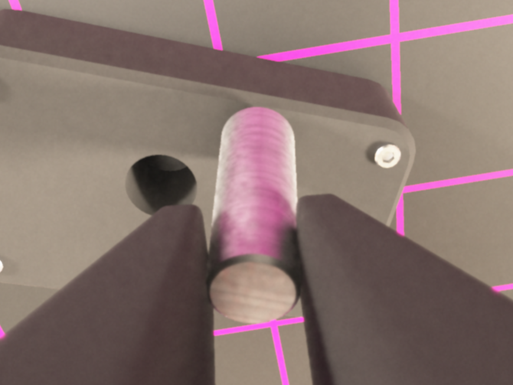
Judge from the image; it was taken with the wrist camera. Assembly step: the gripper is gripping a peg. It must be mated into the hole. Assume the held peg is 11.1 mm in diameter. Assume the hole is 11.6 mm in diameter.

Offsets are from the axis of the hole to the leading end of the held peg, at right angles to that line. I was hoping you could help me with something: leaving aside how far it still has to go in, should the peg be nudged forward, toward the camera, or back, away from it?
back

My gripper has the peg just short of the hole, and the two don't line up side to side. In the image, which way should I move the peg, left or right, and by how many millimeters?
Left, 14.9 mm

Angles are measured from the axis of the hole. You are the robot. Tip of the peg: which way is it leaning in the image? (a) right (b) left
a

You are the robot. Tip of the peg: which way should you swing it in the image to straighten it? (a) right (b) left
b

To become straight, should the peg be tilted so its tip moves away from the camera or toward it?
It should be tilted so its tip moves away from the camera.

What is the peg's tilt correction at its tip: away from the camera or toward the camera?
The tip needs 6° away from the camera.

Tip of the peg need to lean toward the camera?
No
